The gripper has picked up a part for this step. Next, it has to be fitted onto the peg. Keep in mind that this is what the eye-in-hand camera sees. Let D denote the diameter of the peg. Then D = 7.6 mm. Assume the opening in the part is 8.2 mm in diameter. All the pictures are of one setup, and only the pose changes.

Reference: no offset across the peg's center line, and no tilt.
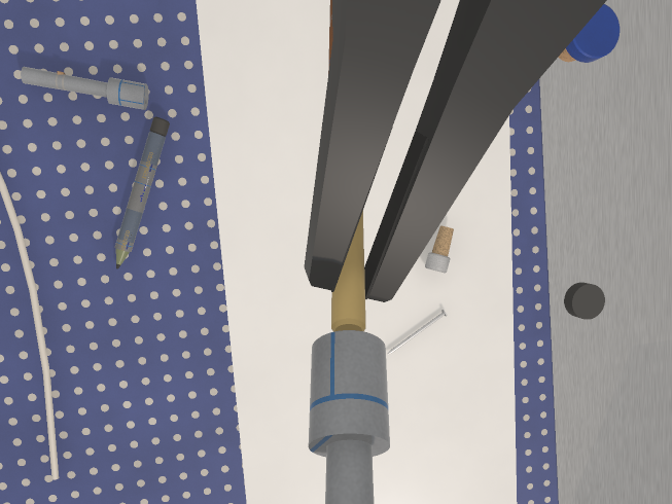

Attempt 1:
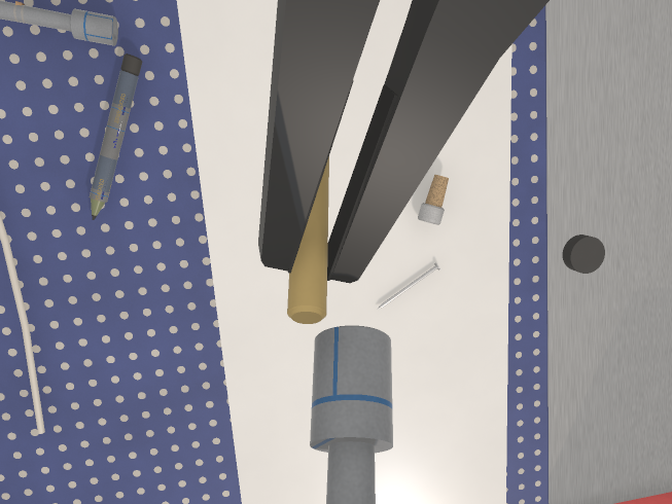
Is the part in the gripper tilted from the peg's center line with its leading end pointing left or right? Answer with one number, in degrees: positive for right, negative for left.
1

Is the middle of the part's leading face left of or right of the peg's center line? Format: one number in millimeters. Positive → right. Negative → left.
9.2

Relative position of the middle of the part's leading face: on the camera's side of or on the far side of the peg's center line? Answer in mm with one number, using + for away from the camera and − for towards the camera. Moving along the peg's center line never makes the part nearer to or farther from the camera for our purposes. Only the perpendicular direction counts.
8.6

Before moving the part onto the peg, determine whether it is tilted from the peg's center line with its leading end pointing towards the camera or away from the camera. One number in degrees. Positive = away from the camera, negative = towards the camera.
0

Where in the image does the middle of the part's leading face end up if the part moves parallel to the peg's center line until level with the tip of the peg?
(352, 335)

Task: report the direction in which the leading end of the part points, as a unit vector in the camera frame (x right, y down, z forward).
[0.01, -0.90, 0.44]

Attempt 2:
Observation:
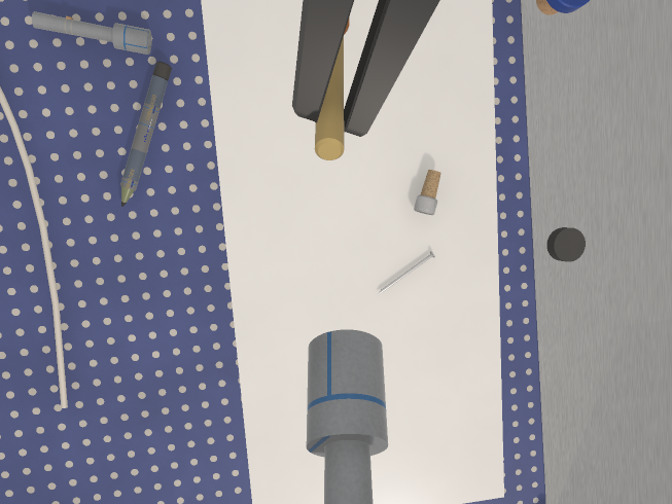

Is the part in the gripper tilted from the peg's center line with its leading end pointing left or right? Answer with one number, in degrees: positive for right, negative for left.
-1

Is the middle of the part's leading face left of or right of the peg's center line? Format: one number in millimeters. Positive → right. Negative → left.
4.0

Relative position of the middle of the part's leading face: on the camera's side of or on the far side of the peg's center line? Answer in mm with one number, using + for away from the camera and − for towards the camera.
4.9

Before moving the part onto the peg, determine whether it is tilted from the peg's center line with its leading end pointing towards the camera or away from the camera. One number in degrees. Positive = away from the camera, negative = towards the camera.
0

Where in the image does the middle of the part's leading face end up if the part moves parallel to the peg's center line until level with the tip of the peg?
(344, 166)

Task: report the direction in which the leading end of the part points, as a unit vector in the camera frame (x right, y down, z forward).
[-0.03, -0.85, 0.53]

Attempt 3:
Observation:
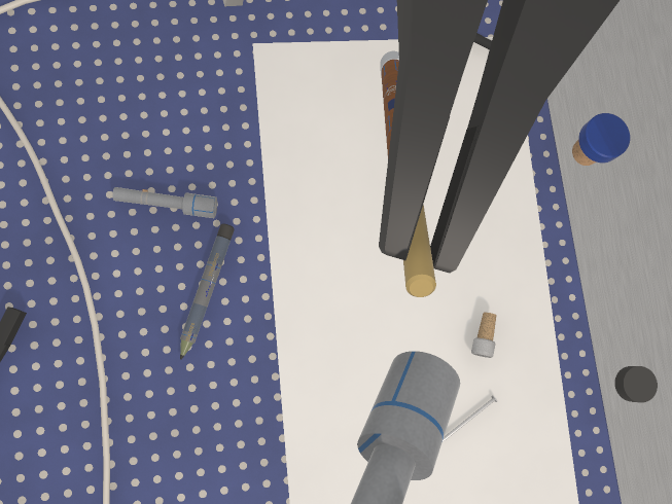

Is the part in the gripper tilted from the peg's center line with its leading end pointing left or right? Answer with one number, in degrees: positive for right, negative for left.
22

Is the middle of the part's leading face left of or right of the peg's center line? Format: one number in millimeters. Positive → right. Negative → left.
-1.4

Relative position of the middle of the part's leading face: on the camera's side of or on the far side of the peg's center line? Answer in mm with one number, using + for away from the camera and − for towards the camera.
4.5

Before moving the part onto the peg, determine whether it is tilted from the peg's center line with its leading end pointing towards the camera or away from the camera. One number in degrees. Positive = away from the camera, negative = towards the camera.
0

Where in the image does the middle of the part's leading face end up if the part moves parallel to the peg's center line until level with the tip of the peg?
(417, 302)

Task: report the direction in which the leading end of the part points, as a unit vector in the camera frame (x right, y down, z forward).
[0.37, -0.67, 0.64]

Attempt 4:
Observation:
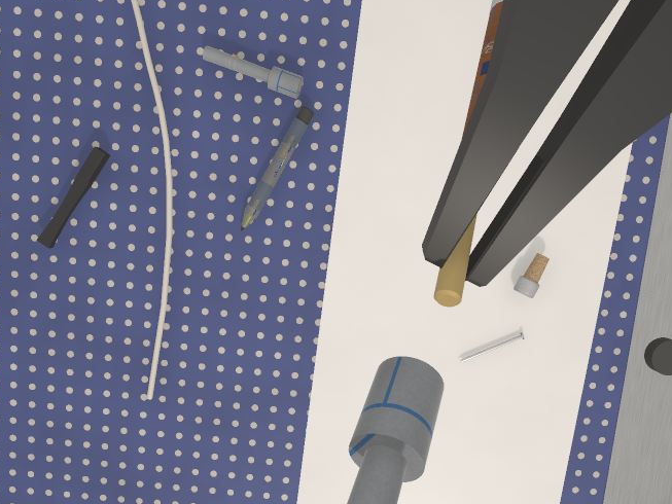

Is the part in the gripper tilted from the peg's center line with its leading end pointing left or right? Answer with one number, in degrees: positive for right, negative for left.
3

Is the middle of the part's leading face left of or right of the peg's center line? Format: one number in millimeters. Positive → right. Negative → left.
-4.9

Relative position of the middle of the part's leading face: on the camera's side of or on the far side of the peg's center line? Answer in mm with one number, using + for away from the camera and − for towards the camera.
-10.0

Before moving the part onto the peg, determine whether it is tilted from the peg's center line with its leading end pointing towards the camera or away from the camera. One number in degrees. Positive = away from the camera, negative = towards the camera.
15

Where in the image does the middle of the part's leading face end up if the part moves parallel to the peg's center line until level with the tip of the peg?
(433, 275)

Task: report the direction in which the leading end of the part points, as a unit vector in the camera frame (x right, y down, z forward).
[0.29, -0.63, 0.72]

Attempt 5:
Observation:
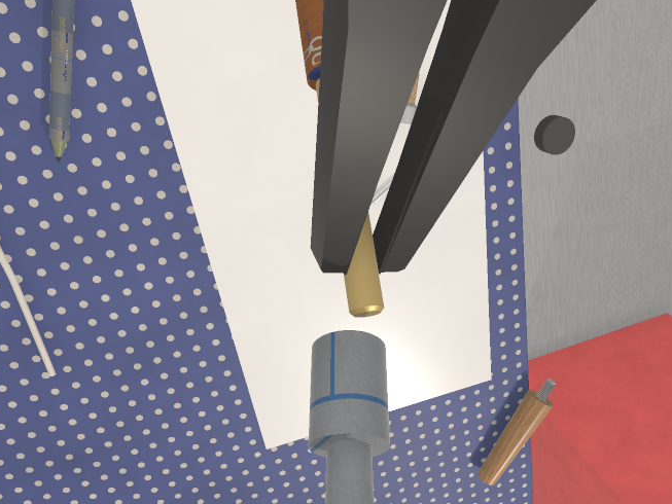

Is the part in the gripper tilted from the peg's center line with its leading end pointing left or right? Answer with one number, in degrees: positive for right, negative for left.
7

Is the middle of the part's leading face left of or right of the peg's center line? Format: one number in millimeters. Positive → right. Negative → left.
-5.0

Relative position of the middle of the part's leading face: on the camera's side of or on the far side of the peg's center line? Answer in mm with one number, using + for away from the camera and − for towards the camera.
1.1

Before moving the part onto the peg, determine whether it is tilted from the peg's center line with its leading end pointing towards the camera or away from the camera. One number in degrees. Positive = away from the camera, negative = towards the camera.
20

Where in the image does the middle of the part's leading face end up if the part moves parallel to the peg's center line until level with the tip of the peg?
(344, 318)

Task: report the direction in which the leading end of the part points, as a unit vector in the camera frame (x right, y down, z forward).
[-0.01, -0.84, 0.54]

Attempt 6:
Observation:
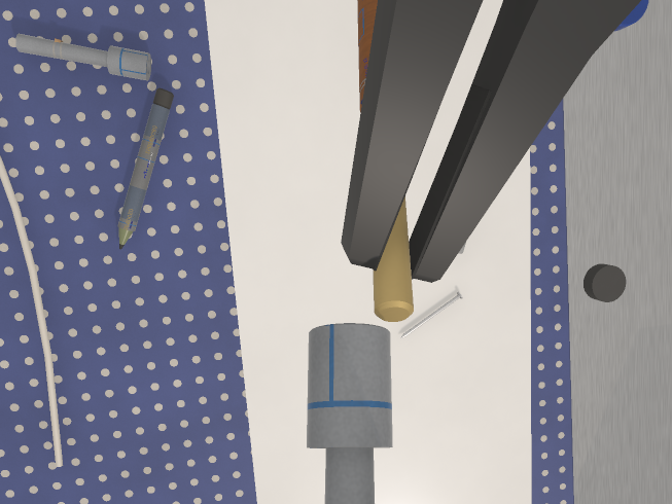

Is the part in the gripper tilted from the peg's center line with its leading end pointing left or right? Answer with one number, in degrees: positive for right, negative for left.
1

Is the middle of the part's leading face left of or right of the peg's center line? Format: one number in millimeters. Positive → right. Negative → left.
-8.7

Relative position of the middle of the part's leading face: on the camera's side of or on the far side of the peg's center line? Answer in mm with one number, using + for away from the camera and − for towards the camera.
2.7

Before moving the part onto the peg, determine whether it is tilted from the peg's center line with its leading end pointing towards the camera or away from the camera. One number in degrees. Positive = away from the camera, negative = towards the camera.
-15

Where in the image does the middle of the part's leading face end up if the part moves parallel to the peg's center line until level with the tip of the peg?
(349, 322)

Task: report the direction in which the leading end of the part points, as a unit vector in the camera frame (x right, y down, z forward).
[-0.01, -0.96, 0.27]

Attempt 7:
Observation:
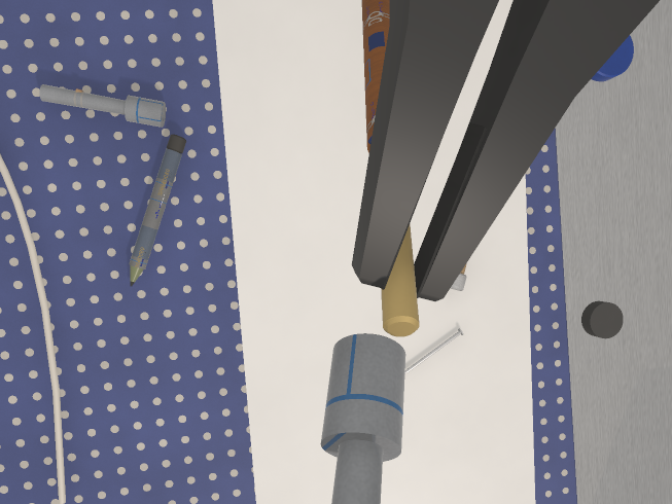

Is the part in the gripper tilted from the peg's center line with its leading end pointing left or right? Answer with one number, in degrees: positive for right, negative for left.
6

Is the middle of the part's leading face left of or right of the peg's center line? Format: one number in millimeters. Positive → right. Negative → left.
-7.0

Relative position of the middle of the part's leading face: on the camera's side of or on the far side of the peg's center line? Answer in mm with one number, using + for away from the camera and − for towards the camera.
7.1

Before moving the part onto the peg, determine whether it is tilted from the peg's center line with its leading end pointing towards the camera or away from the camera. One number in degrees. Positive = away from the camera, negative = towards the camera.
1

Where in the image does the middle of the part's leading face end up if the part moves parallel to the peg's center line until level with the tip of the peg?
(369, 348)

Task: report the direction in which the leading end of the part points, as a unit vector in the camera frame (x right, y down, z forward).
[0.09, -0.81, 0.58]
